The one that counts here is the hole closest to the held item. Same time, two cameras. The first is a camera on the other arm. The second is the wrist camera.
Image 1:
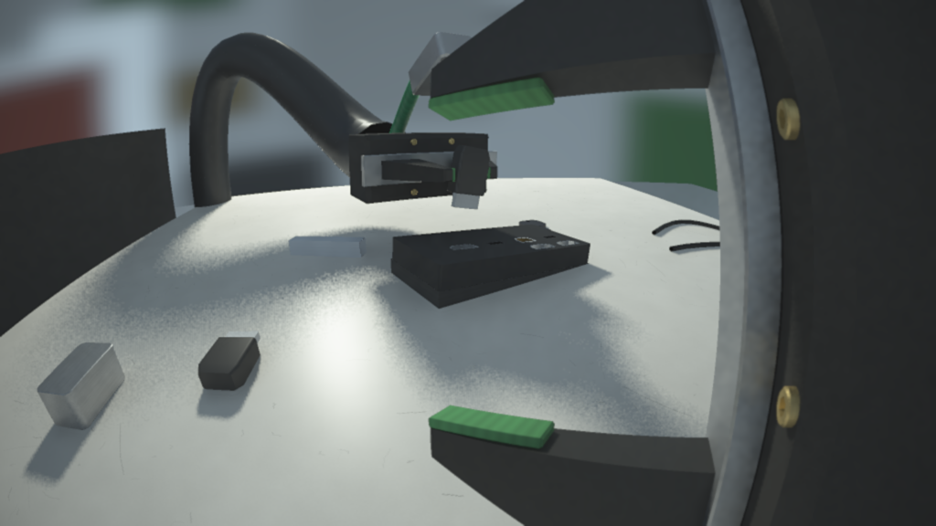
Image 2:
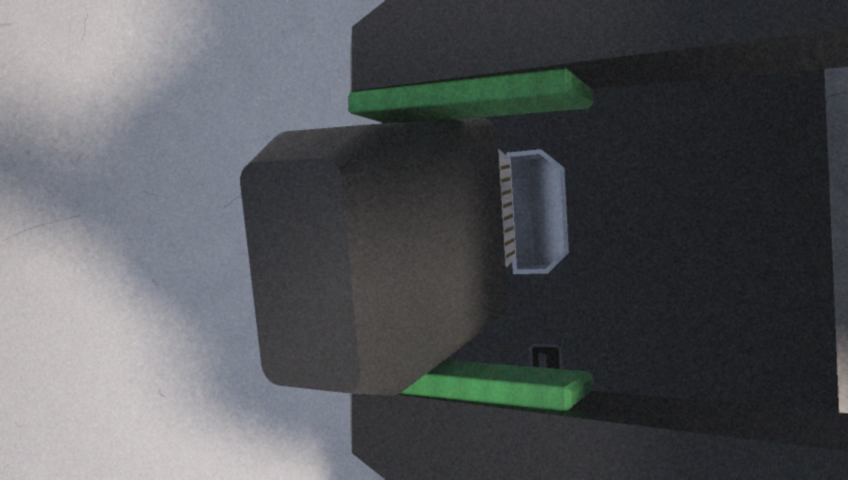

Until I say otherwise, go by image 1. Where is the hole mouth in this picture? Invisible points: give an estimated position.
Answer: (463, 246)

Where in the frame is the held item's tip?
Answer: (463, 207)

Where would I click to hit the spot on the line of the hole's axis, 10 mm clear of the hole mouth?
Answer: (463, 233)

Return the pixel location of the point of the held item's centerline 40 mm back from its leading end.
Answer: (472, 151)

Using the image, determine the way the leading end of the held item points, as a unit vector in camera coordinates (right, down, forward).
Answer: [-0.16, 0.96, 0.24]

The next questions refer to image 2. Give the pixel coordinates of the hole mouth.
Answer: (537, 211)

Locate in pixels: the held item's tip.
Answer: (485, 209)

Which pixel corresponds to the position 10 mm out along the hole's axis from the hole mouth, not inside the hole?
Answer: (518, 213)

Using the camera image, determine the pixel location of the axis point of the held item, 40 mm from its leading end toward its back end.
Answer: (319, 270)

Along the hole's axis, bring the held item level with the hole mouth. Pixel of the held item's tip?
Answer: (547, 206)

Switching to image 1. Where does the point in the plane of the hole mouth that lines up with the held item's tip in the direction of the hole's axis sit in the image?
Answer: (460, 246)

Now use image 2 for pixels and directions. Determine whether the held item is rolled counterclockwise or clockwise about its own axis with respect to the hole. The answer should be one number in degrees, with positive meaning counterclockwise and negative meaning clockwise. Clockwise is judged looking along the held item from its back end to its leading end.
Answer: -2

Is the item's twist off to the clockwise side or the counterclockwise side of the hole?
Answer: clockwise

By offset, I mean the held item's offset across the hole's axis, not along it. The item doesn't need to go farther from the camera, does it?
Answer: Yes, it does.

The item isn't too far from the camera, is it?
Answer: No, it isn't.

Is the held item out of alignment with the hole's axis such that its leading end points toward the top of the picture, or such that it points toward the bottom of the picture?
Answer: Up

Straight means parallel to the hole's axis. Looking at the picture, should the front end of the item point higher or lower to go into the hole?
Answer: lower

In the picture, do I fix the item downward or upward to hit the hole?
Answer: Fix it downward in the picture.

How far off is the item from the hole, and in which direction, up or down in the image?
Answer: 0.8 mm up
